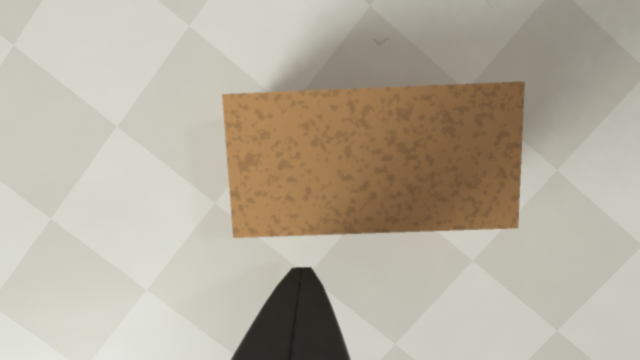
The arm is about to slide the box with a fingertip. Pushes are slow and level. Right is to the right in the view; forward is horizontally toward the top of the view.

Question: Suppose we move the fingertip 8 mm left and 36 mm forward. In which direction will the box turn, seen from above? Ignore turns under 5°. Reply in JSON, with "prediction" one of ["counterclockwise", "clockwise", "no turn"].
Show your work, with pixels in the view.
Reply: The push goes from [302, 272] to [282, 182].
In the view, it goes mostly up.
The center of mass is at [365, 159].
The push's line passes left of the center of mass.
Pushing up, left of the center of mass, turns it clockwise.
Answer: {"prediction": "clockwise"}

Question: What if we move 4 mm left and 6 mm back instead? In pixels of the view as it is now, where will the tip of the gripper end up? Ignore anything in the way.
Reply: [292, 286]

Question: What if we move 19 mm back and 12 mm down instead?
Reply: [304, 301]

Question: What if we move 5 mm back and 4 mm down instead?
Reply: [302, 279]
